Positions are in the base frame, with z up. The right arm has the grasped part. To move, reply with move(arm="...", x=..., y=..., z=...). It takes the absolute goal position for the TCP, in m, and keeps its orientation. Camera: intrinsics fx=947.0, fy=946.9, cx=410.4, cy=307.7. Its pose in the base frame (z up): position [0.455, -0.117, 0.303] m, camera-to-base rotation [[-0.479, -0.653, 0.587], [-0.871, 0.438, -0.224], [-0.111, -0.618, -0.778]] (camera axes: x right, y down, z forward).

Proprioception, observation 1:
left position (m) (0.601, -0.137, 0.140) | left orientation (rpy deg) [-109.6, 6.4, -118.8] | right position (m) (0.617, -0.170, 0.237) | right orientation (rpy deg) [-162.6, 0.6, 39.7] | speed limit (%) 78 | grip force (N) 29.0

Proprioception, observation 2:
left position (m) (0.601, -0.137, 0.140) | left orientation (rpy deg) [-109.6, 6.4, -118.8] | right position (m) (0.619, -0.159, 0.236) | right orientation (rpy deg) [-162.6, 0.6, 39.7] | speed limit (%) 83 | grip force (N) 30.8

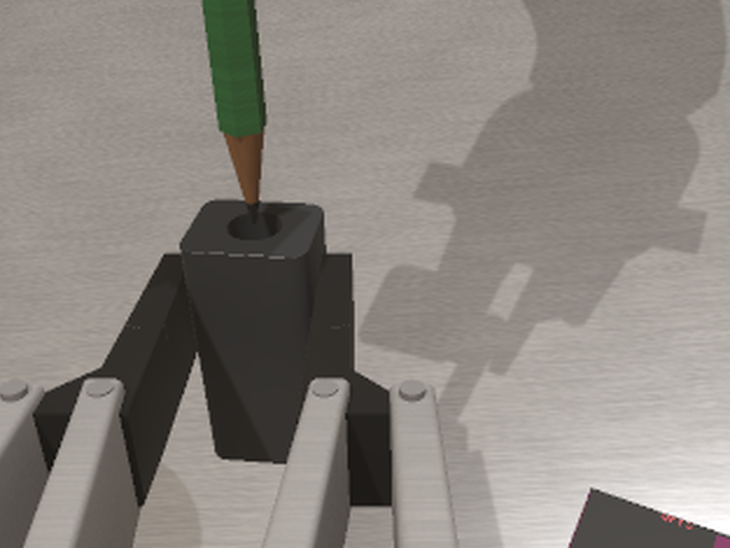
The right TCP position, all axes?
(0.619, -0.159, 0.236)
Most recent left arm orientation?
[-109.6, 6.4, -118.8]
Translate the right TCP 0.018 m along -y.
move(arm="right", x=0.619, y=-0.177, z=0.236)
